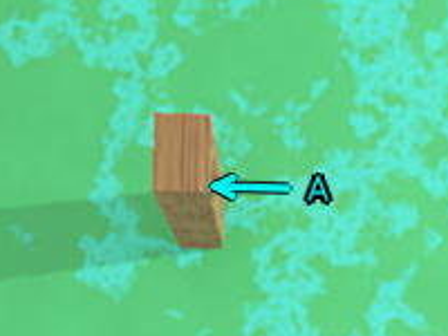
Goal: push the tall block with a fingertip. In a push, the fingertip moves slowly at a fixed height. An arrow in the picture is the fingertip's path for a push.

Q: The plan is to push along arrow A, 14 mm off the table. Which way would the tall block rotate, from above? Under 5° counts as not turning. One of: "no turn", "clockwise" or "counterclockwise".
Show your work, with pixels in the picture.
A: The push goes from (287, 188) to (215, 186).
In the picture, it goes mostly left.
The center of mass is at (193, 190). Projected to the push's height, it's at (200, 213).
The push's line passes above the center of mass.
Pushing left, above the center of mass, turns it counterclockwise.
Answer: counterclockwise
